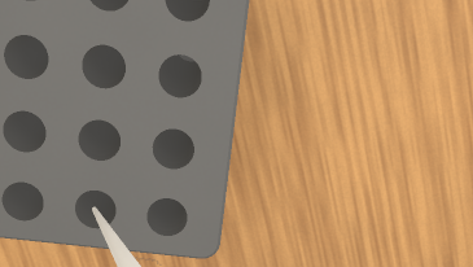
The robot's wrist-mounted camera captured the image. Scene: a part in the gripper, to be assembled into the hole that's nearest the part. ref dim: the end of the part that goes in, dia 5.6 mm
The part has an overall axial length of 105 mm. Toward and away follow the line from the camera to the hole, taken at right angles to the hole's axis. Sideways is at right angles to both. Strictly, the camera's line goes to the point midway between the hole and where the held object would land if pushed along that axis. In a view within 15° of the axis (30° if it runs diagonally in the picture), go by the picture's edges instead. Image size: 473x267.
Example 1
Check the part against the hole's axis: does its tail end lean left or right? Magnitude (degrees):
Right, 20.2°
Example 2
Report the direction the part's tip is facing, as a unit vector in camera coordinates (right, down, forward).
[-0.40, -0.38, 0.83]
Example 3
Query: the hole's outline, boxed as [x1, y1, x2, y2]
[75, 190, 116, 228]
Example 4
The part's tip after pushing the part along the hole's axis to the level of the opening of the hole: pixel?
(96, 204)
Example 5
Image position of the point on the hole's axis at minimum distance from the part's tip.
(93, 213)
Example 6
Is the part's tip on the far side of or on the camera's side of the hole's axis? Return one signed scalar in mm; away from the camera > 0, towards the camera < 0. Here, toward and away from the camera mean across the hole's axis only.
-1.2
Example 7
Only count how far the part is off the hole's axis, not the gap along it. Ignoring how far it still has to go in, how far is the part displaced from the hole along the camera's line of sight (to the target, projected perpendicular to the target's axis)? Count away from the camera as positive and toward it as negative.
-1.2 mm
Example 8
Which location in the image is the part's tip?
(94, 209)
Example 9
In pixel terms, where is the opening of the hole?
(95, 209)
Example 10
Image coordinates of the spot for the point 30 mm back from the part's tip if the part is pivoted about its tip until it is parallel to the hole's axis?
(69, 260)
